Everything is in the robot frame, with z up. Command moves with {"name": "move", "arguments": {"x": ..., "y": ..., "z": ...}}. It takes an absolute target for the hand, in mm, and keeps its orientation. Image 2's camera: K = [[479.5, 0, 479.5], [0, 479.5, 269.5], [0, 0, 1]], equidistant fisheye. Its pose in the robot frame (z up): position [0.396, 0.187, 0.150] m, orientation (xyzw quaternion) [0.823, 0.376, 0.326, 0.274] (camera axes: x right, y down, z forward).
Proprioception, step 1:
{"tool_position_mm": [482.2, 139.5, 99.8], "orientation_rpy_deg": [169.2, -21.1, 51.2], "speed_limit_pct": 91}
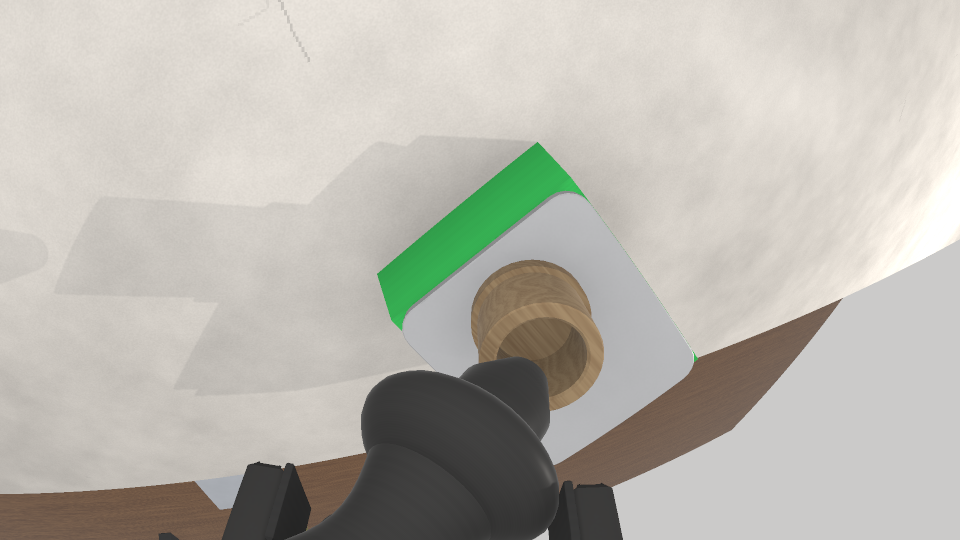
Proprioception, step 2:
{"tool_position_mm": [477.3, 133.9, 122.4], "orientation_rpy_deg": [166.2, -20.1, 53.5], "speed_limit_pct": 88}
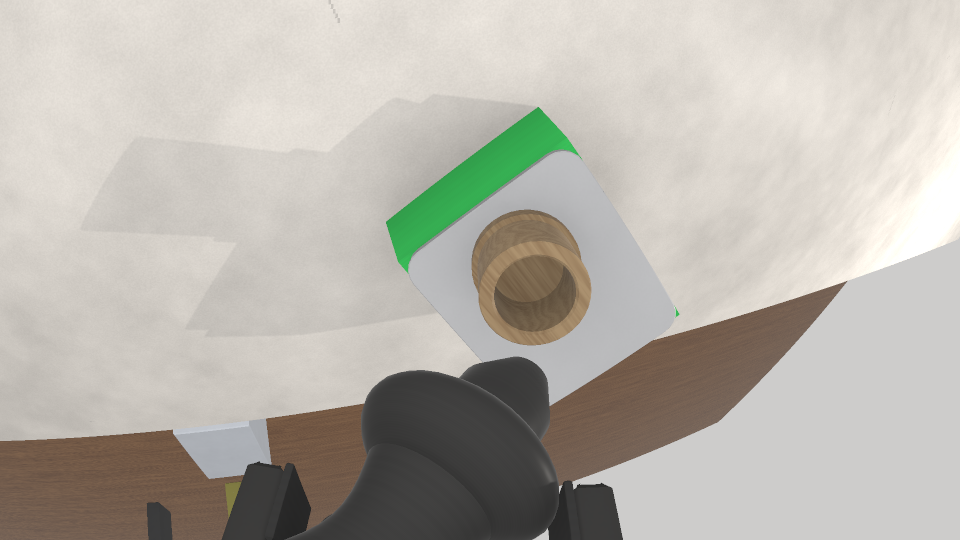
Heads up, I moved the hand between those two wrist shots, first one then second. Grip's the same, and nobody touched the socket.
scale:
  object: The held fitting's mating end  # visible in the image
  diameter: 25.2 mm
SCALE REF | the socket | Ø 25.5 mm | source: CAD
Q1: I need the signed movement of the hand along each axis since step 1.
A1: [-4.9, -5.6, 22.6]
